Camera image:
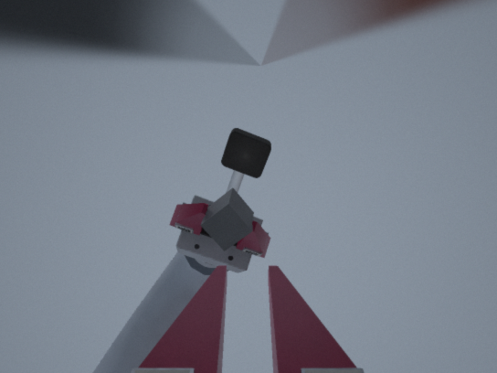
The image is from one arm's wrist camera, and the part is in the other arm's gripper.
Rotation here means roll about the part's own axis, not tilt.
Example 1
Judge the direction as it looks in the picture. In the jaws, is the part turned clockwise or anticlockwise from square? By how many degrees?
Clockwise, 31.0°
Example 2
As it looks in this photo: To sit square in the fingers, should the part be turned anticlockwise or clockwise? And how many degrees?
Anticlockwise, 31.0°
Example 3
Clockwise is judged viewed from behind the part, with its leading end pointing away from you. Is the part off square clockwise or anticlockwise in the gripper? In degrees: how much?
Anticlockwise, 31.0°
